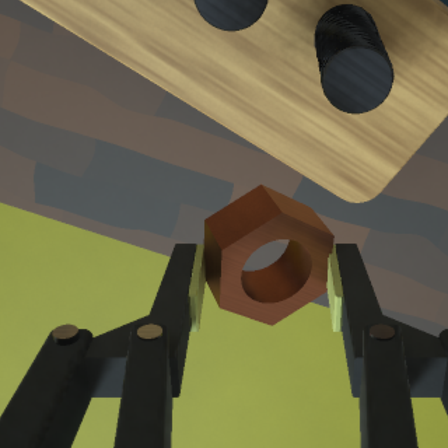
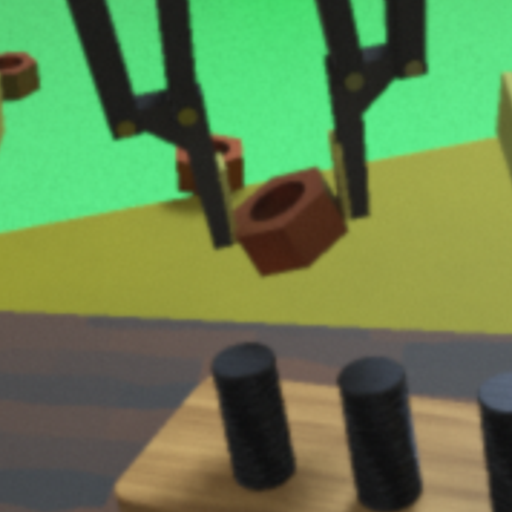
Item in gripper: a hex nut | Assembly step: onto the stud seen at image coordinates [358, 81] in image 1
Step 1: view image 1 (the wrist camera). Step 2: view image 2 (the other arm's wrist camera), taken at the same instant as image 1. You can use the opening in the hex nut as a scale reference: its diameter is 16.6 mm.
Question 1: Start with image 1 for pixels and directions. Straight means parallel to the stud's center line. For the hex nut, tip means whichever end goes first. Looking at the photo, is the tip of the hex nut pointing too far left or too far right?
It's pointing too far left.

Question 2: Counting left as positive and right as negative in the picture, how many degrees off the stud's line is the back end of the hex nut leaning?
-19.6°

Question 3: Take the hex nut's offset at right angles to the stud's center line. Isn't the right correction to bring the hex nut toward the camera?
Yes

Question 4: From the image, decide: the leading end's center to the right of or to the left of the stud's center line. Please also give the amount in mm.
26.0 mm left

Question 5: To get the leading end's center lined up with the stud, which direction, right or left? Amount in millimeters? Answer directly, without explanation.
26.0 mm right
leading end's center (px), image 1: (256, 240)
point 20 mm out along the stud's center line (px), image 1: (368, 119)
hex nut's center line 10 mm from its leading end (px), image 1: (271, 263)
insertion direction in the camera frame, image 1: [0.00, -0.57, 0.82]
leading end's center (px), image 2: (302, 241)
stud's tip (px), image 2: (242, 358)
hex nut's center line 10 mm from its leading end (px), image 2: (283, 211)
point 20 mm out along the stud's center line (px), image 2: (227, 284)
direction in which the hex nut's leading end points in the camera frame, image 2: [0.49, 0.80, 0.36]
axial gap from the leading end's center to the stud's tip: 9.4 mm
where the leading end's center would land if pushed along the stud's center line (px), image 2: (307, 272)
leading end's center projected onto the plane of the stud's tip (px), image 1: (257, 219)
